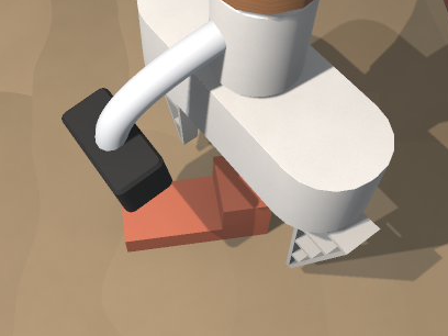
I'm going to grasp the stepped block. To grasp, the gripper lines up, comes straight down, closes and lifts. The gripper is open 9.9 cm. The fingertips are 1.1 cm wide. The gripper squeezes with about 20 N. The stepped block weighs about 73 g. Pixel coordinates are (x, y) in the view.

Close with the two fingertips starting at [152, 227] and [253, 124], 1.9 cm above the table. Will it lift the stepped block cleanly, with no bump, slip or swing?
No.
